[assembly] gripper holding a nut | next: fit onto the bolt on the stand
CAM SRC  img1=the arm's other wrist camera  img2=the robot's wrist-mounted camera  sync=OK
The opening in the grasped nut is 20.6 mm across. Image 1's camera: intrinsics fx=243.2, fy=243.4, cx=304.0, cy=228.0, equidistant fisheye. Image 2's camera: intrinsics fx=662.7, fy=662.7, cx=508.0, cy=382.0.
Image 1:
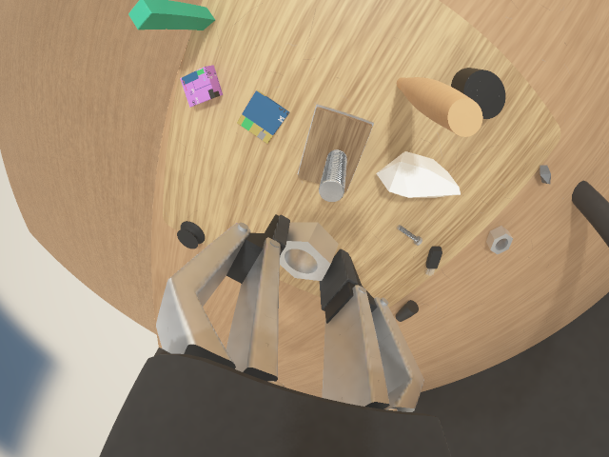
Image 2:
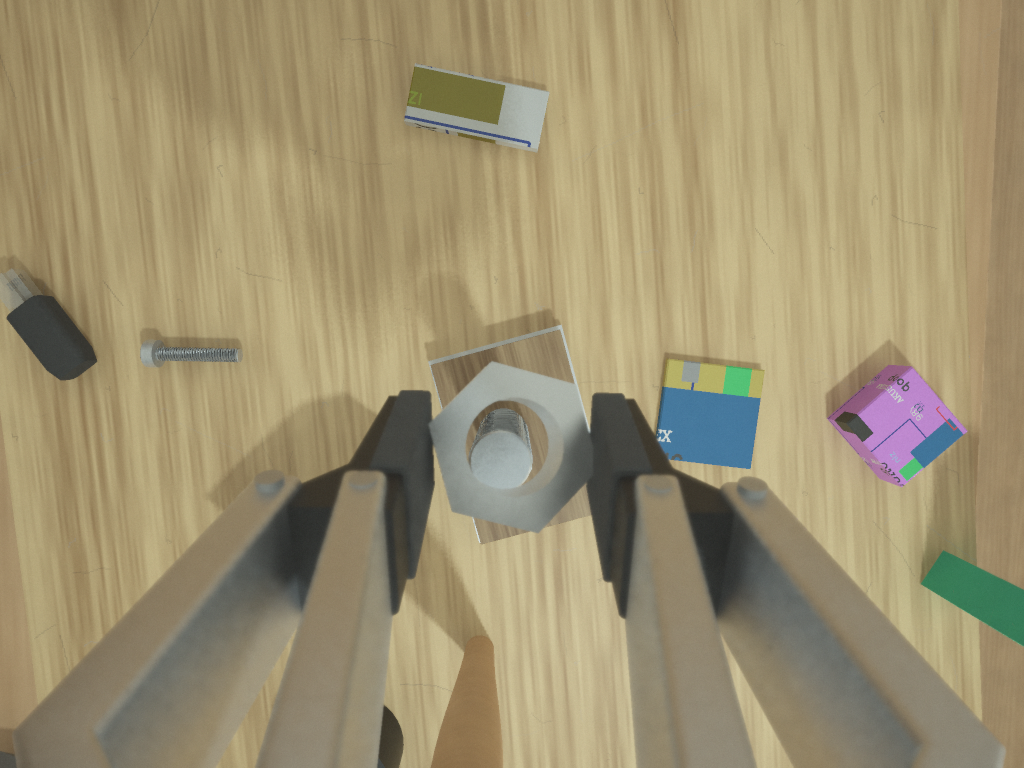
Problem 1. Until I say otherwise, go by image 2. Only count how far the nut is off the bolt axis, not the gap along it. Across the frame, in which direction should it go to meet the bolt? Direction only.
left
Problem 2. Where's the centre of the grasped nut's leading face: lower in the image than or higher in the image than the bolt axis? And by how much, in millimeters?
higher, 12.9 mm
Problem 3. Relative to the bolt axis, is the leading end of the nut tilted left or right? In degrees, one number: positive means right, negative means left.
-8
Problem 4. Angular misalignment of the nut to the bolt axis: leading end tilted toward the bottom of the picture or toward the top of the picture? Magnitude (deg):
down, 7°
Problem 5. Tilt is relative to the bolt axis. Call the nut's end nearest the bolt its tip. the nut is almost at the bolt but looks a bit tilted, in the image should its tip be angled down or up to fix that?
its tip should be angled up.
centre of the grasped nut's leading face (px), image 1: [310, 242]
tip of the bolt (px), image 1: [331, 191]
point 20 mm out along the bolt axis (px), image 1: [328, 206]
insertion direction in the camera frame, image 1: [0.18, -0.62, 0.76]
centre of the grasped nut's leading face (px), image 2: [505, 444]
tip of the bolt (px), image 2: [500, 462]
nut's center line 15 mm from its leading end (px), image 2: [513, 446]
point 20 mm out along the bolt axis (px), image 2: [499, 475]
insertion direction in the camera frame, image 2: [0.01, -0.07, 1.00]
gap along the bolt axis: 46.5 mm
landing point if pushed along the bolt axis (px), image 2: [506, 420]
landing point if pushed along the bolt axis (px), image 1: [320, 202]
